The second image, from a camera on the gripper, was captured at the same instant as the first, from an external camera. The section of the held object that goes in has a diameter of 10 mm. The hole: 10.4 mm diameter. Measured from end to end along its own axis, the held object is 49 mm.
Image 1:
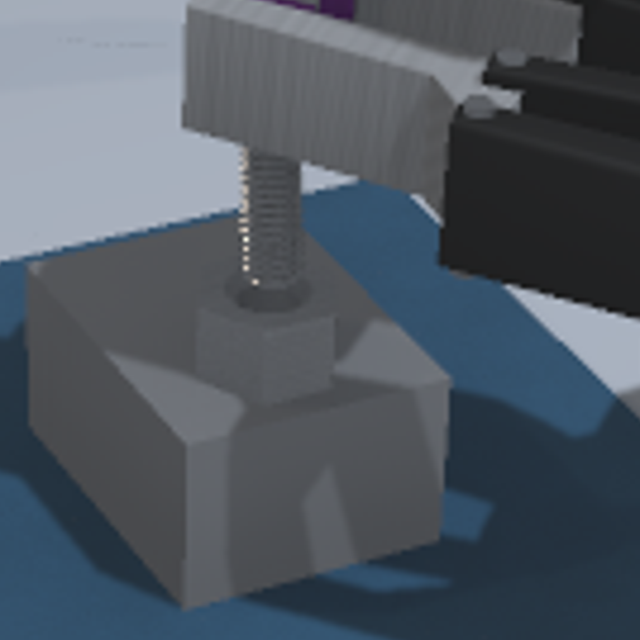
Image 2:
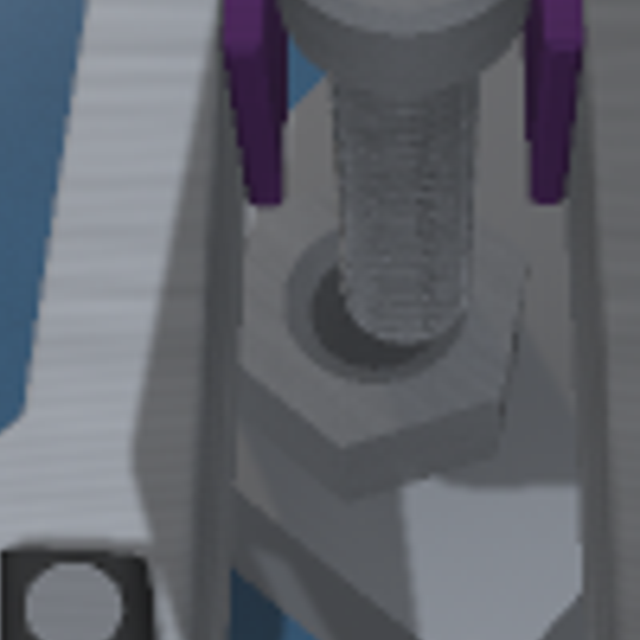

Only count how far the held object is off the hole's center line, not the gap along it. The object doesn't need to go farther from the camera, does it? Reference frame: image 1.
No, it doesn't.
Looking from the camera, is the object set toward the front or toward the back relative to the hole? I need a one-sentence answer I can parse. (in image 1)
It is set toward the back.
